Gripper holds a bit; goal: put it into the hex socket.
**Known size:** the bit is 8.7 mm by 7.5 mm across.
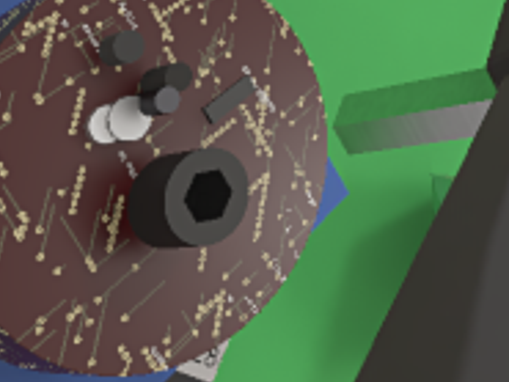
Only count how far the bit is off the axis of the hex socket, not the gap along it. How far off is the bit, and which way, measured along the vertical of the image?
7.1 mm toward the top

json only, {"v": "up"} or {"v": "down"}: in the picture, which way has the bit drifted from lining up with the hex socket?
{"v": "up"}

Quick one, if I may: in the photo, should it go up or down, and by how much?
Down, 7.1 mm

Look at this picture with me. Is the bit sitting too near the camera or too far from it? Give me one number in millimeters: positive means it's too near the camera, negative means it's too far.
+11.2 mm

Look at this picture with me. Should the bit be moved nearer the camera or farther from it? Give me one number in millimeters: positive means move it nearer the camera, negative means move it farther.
-11.2 mm
